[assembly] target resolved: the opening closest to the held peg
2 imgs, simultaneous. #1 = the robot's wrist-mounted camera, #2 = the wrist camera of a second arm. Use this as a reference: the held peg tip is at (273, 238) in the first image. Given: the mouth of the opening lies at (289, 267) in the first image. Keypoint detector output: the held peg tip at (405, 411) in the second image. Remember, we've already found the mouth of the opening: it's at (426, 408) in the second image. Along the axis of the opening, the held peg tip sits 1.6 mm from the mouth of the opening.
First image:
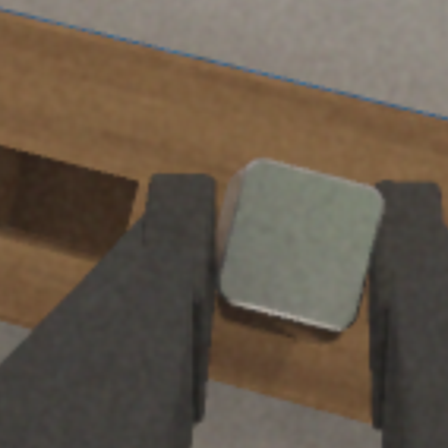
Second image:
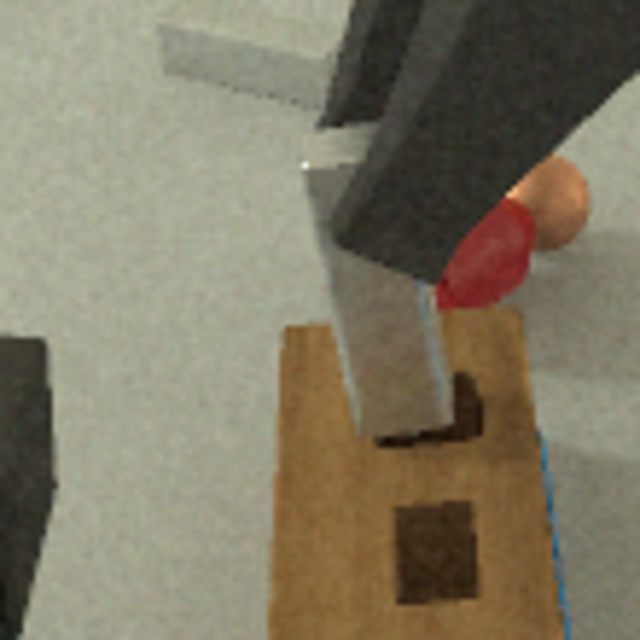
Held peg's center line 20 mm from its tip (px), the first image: (285, 240)
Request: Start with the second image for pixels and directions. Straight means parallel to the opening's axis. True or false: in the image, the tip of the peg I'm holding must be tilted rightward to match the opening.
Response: False
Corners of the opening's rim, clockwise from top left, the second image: (370, 379), (478, 369), (485, 437), (372, 448)
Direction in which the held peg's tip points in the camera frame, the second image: [0.19, 0.94, 0.28]
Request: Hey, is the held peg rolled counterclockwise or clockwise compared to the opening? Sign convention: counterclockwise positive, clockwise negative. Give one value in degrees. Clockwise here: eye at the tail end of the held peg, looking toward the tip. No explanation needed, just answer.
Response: 0
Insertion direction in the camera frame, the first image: [0.13, 0.16, 0.98]
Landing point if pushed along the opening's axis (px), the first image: (275, 238)
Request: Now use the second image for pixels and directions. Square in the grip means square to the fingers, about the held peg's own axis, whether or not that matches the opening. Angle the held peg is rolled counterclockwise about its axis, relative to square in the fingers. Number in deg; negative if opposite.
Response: -12
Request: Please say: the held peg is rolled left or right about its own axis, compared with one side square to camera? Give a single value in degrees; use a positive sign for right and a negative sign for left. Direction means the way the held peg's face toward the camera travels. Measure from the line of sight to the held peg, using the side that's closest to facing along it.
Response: -6
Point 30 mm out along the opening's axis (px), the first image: (254, 285)
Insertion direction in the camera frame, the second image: [0.12, 0.89, 0.44]
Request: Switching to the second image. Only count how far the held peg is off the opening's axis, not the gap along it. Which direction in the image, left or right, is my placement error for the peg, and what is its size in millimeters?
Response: Left, 3 mm
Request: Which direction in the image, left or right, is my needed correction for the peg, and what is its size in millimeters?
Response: Right, 3 mm
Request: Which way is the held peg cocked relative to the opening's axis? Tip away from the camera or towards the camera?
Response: Towards
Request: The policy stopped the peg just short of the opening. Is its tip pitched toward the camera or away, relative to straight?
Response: Its tip is pitched toward the camera.
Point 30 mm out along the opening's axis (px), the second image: (404, 228)
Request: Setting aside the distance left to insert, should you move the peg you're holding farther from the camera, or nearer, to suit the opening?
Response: Farther
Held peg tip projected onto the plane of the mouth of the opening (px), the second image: (406, 421)
